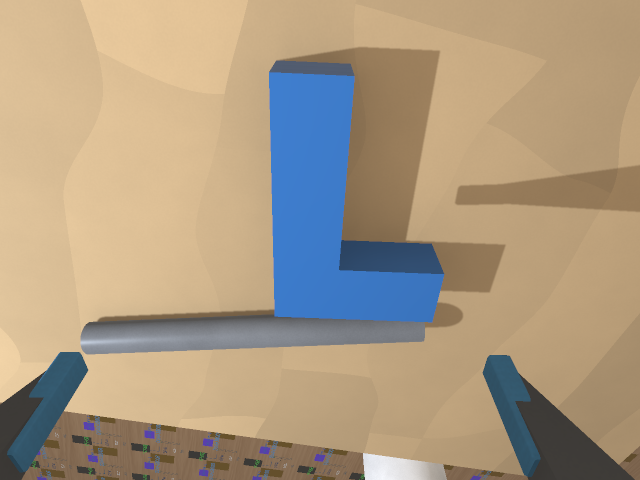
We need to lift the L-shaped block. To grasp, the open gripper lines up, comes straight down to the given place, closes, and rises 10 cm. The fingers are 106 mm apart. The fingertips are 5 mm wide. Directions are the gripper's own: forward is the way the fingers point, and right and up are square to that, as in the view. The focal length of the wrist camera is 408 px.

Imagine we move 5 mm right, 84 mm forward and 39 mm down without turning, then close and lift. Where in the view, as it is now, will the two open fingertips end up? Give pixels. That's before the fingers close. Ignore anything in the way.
(204, 282) and (420, 283)

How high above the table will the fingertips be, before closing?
8 mm

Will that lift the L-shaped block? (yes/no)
no
